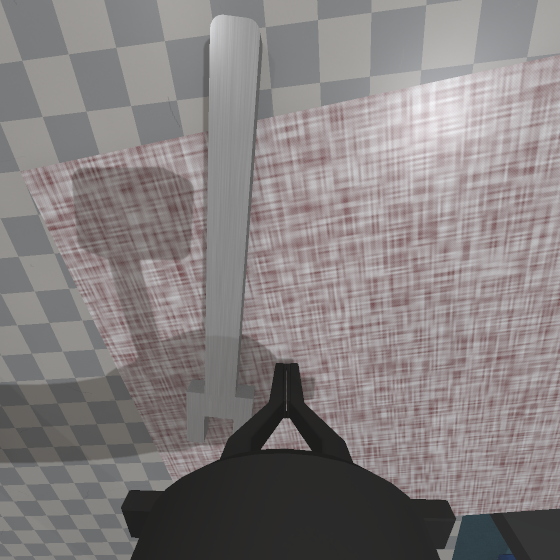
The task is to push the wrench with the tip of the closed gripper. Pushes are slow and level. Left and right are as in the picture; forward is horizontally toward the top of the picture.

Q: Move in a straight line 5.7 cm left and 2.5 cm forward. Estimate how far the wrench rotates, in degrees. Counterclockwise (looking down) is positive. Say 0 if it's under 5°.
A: -18
